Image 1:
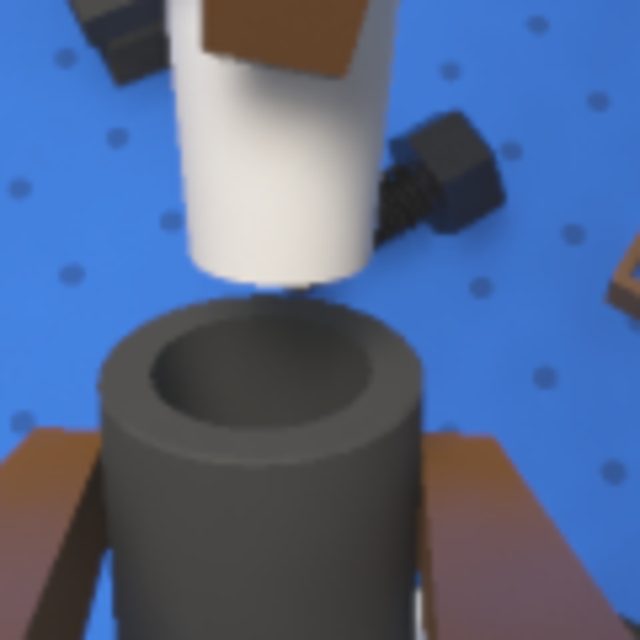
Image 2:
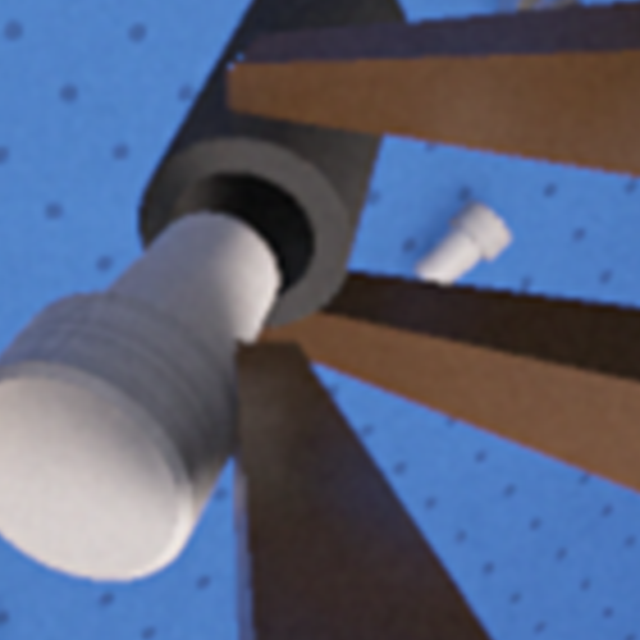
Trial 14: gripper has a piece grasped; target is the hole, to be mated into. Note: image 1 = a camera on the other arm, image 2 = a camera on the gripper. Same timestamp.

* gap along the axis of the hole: 10 mm
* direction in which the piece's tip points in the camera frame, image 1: [-0.03, 0.94, 0.34]
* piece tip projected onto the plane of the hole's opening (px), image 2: (235, 224)
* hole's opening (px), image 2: (242, 237)
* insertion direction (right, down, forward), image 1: [-0.02, 0.89, 0.46]
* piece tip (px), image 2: (216, 268)
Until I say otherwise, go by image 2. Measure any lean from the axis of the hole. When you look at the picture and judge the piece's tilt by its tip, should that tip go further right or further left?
The tip should go further left.
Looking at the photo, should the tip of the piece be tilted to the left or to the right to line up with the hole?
To the left.
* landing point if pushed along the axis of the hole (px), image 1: (282, 364)
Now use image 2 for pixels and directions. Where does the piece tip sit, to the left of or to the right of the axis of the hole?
left
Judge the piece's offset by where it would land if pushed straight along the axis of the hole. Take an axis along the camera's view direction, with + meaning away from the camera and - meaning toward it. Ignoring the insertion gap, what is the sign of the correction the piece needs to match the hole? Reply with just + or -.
+
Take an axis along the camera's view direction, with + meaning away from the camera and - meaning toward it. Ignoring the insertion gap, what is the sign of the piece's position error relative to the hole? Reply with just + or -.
-
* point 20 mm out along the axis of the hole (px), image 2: (203, 328)
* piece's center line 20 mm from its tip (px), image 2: (148, 364)
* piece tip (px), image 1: (281, 253)
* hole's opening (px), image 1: (261, 369)
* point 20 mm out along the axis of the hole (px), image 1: (257, 145)
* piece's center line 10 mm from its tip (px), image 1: (282, 132)
